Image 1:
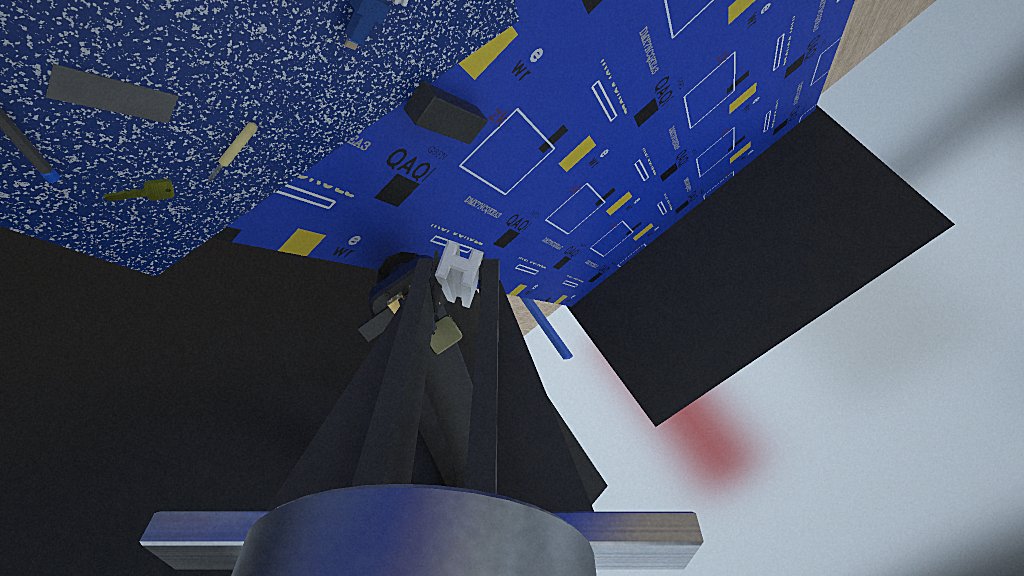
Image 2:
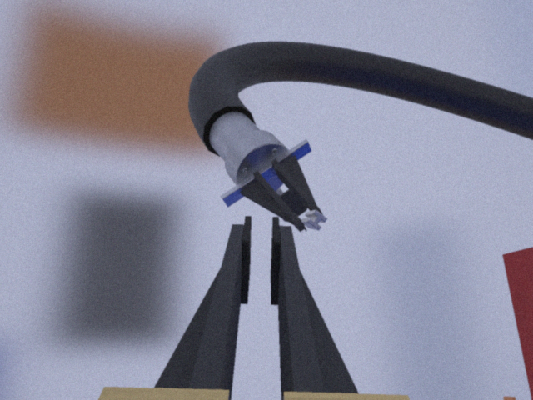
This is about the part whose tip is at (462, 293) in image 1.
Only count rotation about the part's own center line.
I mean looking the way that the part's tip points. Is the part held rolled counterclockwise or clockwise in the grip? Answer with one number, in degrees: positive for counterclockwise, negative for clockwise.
-19
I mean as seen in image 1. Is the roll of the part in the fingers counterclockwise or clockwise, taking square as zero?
clockwise
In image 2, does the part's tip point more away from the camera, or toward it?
toward
